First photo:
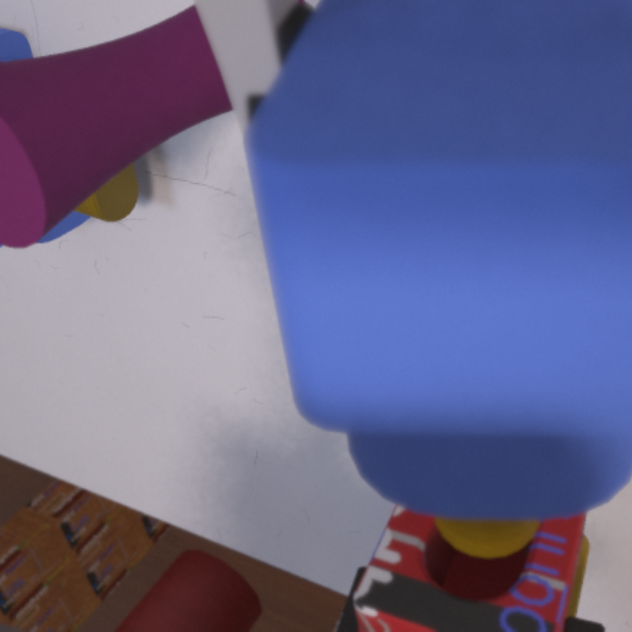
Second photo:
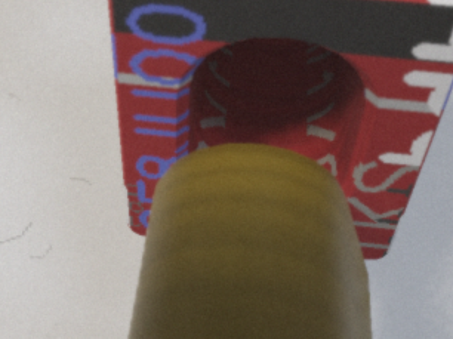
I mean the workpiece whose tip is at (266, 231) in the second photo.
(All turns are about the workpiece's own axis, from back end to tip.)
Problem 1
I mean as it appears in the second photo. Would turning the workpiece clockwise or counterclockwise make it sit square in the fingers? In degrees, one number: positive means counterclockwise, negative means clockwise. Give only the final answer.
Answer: -3
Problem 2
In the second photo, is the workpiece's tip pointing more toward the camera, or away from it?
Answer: away
